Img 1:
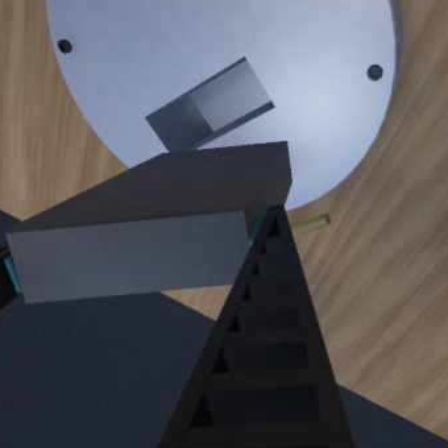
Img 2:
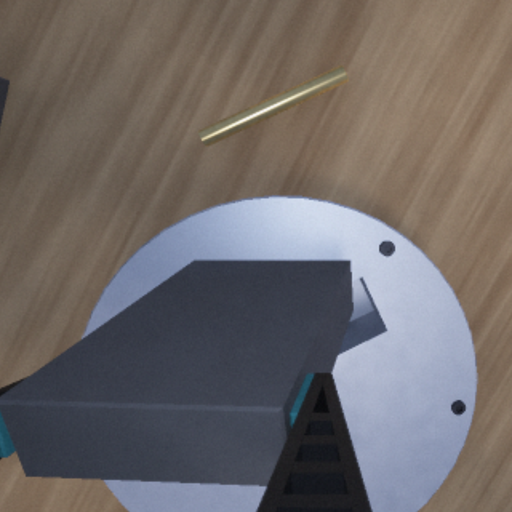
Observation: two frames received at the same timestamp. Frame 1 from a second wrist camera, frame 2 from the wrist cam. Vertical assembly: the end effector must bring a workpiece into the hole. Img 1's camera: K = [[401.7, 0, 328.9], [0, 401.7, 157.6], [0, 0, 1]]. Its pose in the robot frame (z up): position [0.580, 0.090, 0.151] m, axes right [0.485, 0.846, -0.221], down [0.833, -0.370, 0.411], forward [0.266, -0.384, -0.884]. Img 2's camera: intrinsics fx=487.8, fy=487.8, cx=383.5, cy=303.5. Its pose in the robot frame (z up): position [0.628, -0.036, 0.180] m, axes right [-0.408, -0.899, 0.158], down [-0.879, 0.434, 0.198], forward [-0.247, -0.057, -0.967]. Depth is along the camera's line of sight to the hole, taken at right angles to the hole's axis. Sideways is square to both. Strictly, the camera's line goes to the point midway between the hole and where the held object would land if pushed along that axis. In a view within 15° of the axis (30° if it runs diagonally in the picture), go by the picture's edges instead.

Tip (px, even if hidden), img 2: [275, 284]
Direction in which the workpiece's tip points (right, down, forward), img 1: [0.00, -0.21, 0.98]
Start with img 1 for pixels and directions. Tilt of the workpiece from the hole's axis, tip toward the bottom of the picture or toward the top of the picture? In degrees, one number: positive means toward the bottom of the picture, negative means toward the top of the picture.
2
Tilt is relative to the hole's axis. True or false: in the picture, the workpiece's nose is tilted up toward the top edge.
False
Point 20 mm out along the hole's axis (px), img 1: [181, 128]
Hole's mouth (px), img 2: [304, 338]
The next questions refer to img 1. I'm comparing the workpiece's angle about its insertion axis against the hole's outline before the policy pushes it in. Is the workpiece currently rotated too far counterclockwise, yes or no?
No.
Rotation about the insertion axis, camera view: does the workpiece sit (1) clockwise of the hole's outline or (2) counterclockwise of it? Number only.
1
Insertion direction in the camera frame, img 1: [0.22, -0.41, 0.88]
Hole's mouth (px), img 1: [206, 112]
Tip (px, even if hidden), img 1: [227, 167]
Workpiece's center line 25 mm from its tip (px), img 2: [251, 313]
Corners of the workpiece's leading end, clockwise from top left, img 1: [163, 154], [286, 141], [291, 180], [171, 191]
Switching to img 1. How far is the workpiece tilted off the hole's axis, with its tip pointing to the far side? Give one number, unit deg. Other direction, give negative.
18
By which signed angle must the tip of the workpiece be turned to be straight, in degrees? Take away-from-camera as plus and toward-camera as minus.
-18°
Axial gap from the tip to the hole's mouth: 8.0 mm
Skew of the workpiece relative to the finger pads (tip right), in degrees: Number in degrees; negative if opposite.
-3
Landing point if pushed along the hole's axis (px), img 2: [276, 280]
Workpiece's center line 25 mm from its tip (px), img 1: [210, 183]
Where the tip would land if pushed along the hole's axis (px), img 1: [235, 159]
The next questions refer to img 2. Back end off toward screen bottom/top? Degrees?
Toward screen bottom, 11°
